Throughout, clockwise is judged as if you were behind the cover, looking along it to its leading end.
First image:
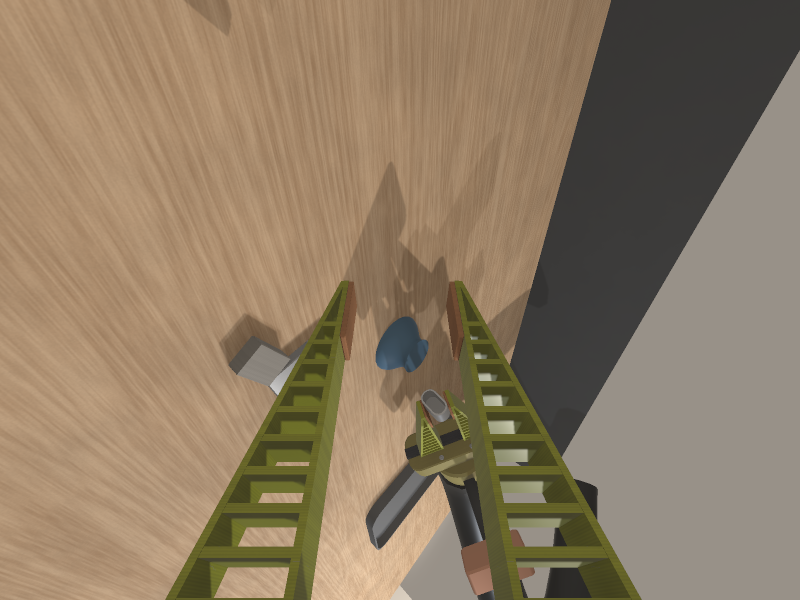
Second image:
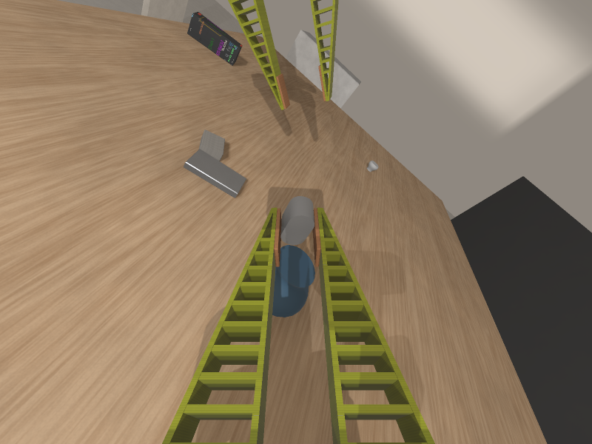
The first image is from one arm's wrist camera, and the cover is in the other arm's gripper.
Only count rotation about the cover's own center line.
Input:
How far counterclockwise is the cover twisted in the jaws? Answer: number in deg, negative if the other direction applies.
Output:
-24
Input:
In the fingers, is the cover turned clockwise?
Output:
yes
